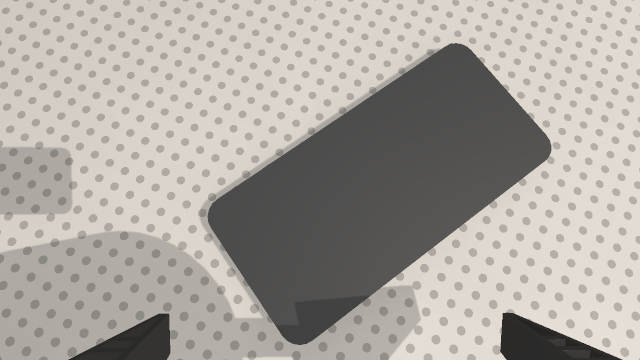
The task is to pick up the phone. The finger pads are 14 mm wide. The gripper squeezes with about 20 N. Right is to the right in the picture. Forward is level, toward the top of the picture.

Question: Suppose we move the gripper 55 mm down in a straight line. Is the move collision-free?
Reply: No
